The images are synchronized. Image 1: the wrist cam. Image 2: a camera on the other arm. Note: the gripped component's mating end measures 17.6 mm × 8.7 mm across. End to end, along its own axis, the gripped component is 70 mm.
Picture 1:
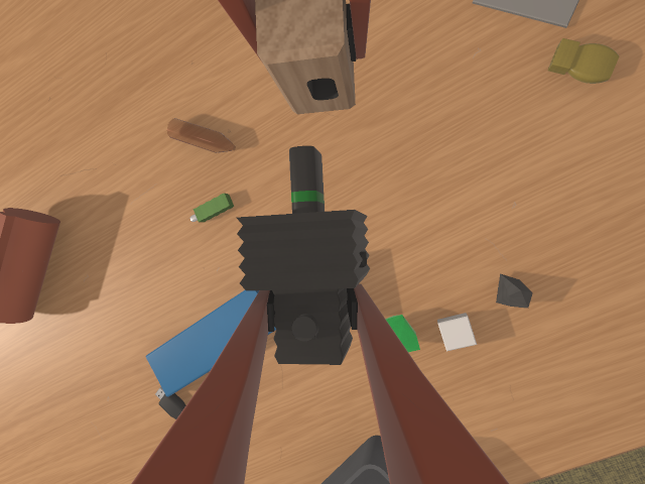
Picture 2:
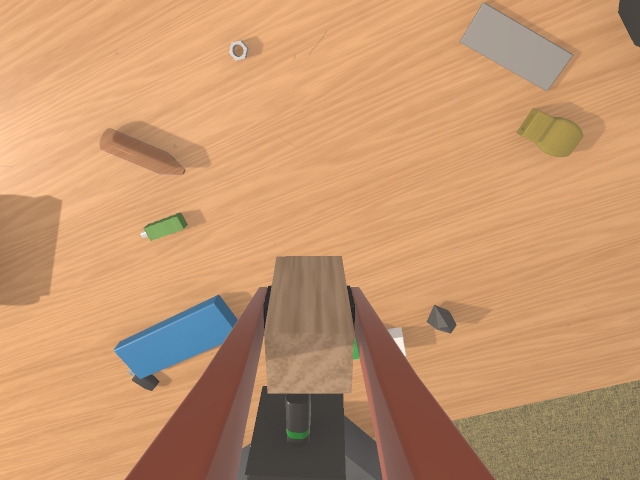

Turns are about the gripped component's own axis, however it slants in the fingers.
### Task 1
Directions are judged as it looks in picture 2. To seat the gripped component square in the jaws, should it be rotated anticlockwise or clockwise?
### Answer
anticlockwise

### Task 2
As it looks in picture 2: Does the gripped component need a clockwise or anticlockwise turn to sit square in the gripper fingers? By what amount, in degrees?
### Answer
anticlockwise, 12.8°
